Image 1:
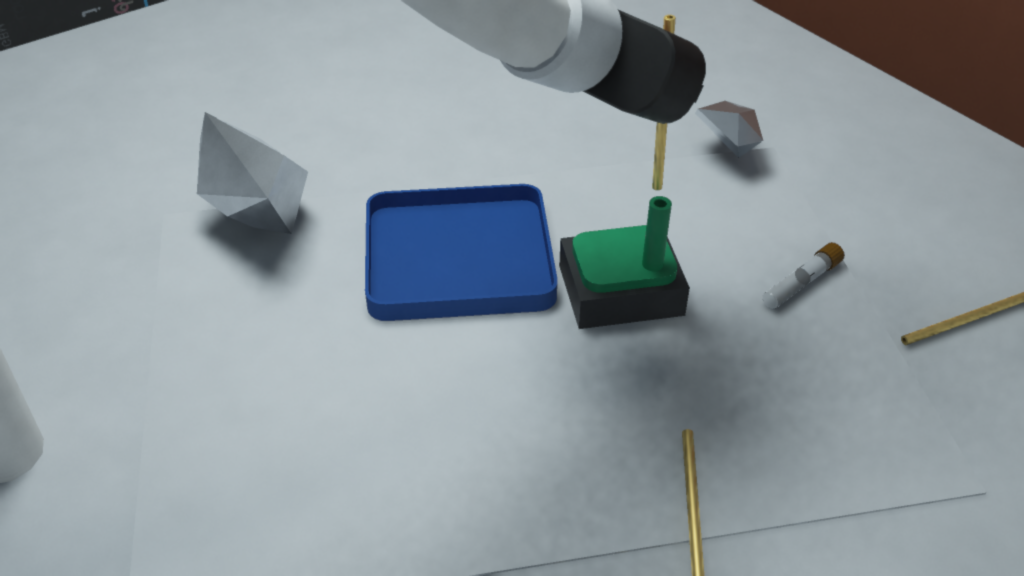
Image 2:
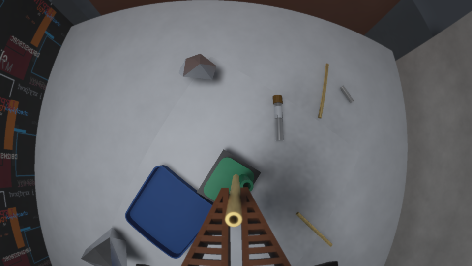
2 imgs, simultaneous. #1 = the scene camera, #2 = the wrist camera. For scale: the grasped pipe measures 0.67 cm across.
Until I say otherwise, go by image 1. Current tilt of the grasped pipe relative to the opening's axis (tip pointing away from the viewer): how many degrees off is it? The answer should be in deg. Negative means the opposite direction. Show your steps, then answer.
If it were straight, the grasped pipe would be seen about 52° from end-on
It's seen about 54° from end-on
Its tail end leans 54 - 52 = 2° away from the viewer, so its tip points toward the viewer
=> -2

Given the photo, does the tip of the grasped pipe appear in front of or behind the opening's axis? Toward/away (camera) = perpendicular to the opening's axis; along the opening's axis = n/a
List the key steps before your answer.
Image 1: tip at (657, 187), opening at (660, 202)
Image 2: tip at (236, 177), opening at (247, 186)
Let g be the gap along the axis, d the offset away from image 1's camera, and s the offset to the right in image 1
s ≈ -3.3 mm
In image 1 it looks 9.5 mm out along the axis: 0.78 g + 0.62 d = 9.5
In image 2 it looks -13.7 mm out along the axis: 0.21 g - 0.96 d - 0.16 s = -13.7
Solving: g = 0.3 mm, d = 14.9 mm
=> behind
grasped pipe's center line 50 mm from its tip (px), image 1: (662, 120)
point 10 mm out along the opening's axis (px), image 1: (662, 190)
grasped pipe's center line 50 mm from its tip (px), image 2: (235, 186)
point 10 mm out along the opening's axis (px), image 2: (248, 187)
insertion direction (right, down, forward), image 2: [-0.04, 0.12, 0.99]
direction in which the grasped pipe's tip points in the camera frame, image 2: [0.01, 0.12, 0.99]
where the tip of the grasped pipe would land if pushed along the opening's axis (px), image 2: (236, 177)
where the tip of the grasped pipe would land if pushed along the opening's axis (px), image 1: (657, 187)
